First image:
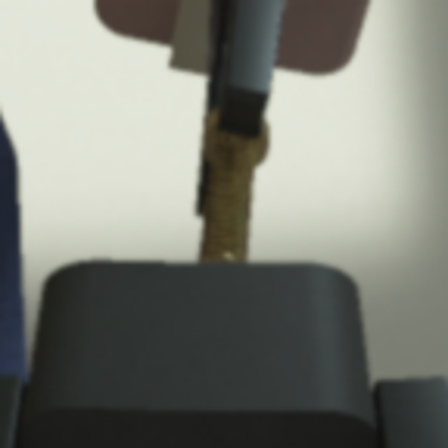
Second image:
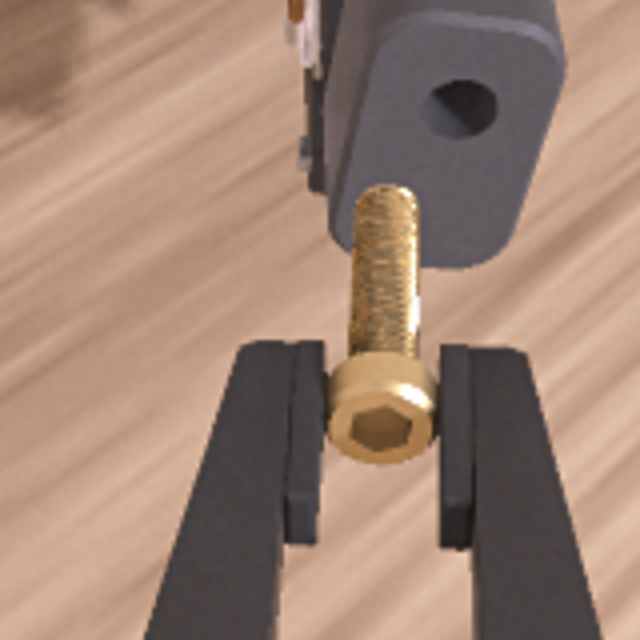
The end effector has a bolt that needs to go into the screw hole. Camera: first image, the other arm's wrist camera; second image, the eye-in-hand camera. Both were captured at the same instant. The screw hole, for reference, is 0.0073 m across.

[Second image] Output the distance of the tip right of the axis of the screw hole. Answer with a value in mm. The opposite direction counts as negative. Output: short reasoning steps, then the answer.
Tip at (387, 209), screw hole at (460, 109)
Gap along the axis ≈ 11.2 mm
Pushed straight in, it lands at (381, 129)
Its miss has a component of 80.6 px left
Scale that way ≈ 10.49 px/mm
Offset = 80.6 / 10.49 = 7.7 mm
=> -7.7
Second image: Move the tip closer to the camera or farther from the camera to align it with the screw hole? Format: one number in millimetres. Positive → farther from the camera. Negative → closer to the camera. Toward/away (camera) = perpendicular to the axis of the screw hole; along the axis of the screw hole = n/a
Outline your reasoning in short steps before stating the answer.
The second image: tip at (387, 209), screw hole at (460, 109)
The first image: tip at (220, 273), screw hole at (255, 312)
Let g be the gap along the axis, d the offset away from the second image's camera, and s the offset to the right in the second image
s ≈ -7.7 mm
In the second image it looks 8.1 mm out along the axis: 0.65 g + 0.76 d + 0.03 s = 8.1
In the first image it looks -3.8 mm across the axis (right is positive): -0.94 d + 0.34 s = -3.8
Solving: g = 11.3 mm, d = 1.3 mm
=> -1.3
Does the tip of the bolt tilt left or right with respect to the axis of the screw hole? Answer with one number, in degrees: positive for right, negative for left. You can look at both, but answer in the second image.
4
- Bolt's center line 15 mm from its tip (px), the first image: (230, 192)
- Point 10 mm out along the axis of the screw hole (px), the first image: (253, 242)
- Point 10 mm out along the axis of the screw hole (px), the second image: (469, 180)
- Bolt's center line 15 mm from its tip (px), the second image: (384, 316)
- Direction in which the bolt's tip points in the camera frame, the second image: [0.04, -0.62, 0.78]
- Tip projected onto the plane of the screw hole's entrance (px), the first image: (221, 349)
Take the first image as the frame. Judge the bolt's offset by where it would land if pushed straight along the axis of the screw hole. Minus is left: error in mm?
-3.7 mm
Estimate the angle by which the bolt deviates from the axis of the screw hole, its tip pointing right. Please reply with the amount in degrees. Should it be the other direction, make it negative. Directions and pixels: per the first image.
-5
